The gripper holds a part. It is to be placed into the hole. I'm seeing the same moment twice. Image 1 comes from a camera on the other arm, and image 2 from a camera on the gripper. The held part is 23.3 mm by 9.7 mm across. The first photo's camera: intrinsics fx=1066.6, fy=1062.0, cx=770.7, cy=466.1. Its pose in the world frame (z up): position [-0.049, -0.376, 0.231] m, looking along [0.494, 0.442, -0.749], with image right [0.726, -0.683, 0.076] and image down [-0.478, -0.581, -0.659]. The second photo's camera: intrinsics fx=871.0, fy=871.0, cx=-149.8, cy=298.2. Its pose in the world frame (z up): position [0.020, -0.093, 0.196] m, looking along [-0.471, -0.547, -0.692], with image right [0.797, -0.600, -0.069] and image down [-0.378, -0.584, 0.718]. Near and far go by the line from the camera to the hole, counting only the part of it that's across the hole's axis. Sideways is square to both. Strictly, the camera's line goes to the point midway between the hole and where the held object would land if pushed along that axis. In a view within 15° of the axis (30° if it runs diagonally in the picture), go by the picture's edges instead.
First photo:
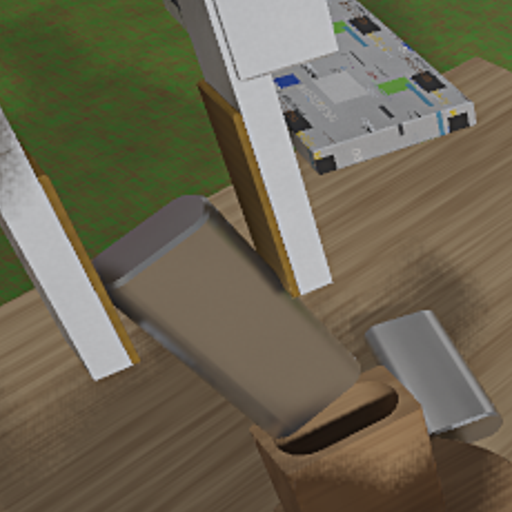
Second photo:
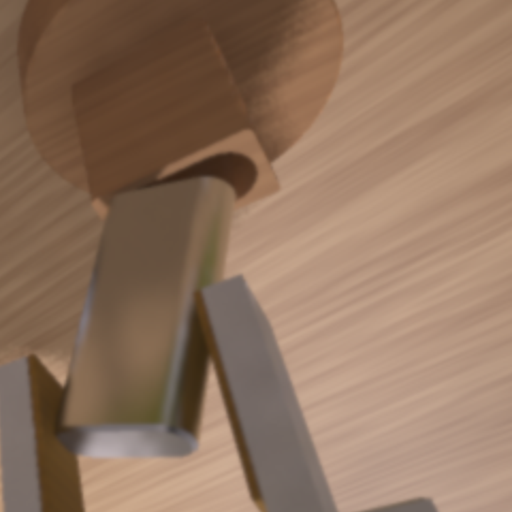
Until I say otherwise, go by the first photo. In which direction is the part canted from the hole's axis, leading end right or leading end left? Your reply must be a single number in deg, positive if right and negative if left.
19
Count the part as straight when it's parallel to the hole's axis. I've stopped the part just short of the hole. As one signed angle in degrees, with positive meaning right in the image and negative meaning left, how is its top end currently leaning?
-19°
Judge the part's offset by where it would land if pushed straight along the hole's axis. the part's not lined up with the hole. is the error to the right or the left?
to the left
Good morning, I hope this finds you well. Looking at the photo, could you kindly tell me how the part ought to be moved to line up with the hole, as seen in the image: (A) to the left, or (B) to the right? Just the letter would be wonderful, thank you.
B
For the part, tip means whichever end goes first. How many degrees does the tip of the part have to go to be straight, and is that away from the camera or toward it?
6°, toward the camera
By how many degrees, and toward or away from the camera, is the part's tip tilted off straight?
6 degrees, away from the camera.
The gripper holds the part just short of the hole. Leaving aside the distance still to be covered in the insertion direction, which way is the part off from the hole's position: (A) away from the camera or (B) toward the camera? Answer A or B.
A
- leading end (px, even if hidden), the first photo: [314, 398]
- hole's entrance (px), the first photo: [337, 417]
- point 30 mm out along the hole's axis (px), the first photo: [300, 306]
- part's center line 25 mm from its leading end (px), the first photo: [241, 329]
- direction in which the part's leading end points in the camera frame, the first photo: [0.17, 0.46, 0.87]
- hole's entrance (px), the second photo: [184, 196]
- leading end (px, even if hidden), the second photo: [169, 199]
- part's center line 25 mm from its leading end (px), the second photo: [148, 309]
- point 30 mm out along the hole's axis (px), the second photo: [220, 311]
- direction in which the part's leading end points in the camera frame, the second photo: [0.33, -0.80, 0.50]
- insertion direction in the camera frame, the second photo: [0.07, -0.72, 0.69]
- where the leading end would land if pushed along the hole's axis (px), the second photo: [166, 187]
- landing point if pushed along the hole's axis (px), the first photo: [318, 410]
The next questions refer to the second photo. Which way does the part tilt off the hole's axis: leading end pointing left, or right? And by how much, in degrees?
19 deg right
